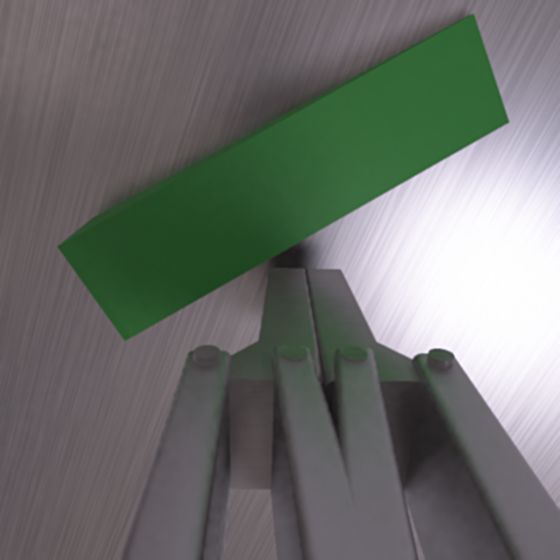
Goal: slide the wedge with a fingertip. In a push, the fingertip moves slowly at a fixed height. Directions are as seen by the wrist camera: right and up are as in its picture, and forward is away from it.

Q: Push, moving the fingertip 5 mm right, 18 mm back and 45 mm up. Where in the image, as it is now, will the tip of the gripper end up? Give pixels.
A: (330, 123)

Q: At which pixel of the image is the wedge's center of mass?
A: (243, 202)

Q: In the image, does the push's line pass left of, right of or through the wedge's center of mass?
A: Right of it

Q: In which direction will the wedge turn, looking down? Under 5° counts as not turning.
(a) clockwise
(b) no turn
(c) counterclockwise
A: c

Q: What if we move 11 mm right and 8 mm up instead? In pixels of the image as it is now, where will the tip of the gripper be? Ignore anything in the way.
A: (342, 278)
